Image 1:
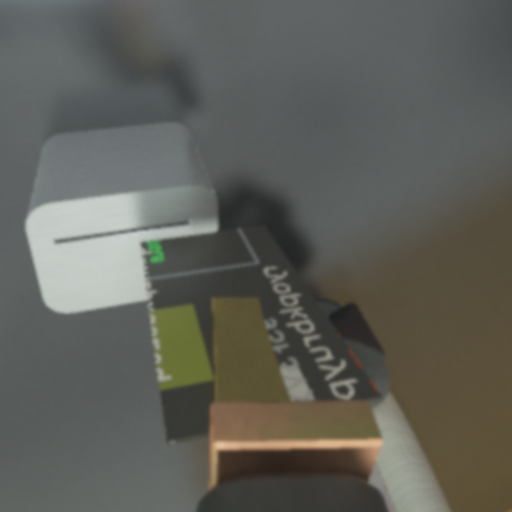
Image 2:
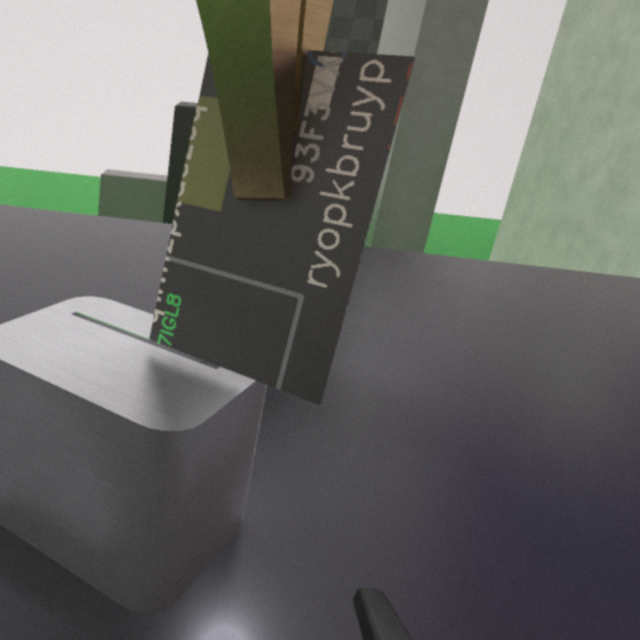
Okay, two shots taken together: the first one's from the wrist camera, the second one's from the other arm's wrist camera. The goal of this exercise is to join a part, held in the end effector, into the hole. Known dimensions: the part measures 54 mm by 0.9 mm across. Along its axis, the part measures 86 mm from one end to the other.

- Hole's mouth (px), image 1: [124, 232]
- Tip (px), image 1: [203, 233]
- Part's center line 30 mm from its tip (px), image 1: [221, 276]
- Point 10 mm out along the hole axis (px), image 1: [125, 249]
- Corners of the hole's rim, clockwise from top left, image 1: [53, 239], [190, 220], [190, 225], [54, 245]
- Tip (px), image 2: [227, 369]
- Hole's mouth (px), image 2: [140, 337]
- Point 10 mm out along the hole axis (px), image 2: [143, 308]
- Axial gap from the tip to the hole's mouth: 2.8 mm
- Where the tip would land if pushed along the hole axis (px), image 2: [226, 378]
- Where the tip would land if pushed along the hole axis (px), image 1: [202, 229]

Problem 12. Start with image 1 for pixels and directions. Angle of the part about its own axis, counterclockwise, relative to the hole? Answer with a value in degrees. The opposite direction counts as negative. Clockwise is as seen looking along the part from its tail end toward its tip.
-1

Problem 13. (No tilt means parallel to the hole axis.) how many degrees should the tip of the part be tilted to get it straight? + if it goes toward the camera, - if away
+10°

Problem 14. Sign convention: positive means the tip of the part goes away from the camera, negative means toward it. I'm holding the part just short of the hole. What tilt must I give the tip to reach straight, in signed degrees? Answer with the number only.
-10

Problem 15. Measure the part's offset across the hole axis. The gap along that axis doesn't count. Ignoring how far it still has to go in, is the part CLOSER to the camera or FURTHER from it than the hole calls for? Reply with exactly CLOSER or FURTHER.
FURTHER

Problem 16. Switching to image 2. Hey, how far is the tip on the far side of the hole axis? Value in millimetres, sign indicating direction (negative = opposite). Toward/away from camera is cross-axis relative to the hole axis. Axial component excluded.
-19.9
